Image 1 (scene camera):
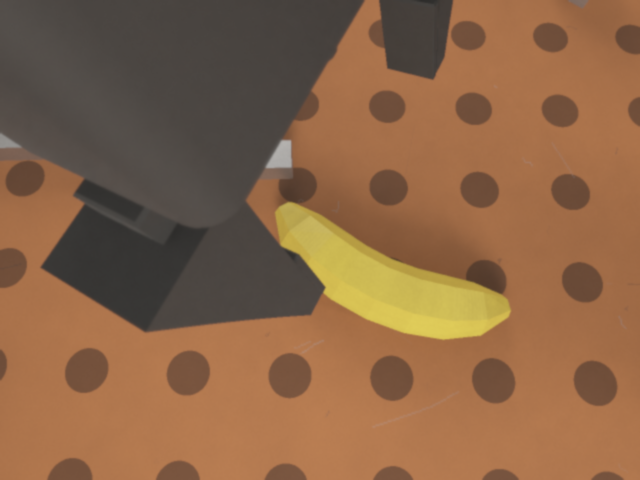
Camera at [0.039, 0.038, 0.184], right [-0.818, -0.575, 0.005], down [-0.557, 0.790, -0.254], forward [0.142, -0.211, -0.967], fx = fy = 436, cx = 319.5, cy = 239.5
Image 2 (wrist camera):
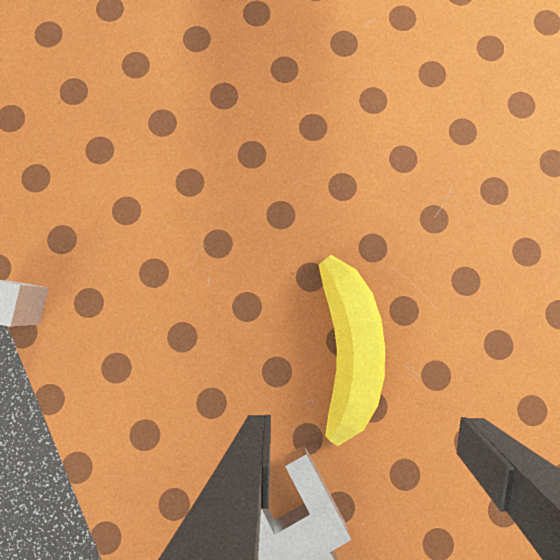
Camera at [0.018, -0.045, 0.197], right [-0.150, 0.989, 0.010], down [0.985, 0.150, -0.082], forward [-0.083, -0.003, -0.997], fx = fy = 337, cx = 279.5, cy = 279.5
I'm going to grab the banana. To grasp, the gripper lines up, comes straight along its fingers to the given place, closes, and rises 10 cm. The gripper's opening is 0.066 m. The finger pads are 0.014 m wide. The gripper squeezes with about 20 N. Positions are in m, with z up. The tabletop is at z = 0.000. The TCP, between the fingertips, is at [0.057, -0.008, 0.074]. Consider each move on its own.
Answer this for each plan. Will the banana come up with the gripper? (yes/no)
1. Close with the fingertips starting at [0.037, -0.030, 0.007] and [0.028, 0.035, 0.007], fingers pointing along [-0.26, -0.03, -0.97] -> yes
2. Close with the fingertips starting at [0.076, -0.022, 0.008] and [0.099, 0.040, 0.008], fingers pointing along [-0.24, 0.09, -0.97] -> no
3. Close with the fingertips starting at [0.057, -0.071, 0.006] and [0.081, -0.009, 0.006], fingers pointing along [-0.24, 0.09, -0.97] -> no
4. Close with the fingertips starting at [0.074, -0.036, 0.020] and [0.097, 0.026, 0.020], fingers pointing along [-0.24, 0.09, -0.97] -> no
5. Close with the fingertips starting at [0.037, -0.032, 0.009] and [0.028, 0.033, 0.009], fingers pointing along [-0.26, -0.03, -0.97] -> yes
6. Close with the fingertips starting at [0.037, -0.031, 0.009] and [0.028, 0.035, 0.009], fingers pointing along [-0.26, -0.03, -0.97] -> yes
